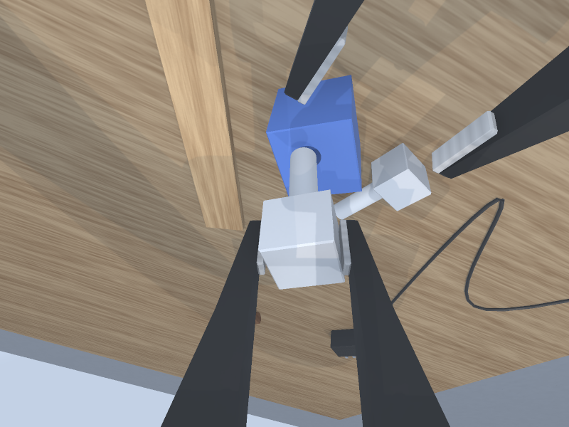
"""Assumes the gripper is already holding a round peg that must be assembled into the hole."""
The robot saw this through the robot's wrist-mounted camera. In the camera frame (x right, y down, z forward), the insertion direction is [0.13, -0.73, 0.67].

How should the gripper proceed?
Tilt the round peg's tail end 5° to the left, pivoting on its tip. Move the round peg 1.6 mm to the right and 5.8 mm further from the camera. Then slide it straight in.
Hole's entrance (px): [307, 157]
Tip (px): [303, 158]
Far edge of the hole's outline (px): [306, 167]
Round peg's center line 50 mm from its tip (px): [303, 266]
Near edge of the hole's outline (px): [309, 146]
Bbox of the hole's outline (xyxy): [294, 145, 321, 167]
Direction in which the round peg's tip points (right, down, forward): [0.03, -0.73, 0.68]
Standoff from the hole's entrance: 8.3 mm
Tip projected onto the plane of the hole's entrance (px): [305, 145]
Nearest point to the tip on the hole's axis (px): [305, 170]
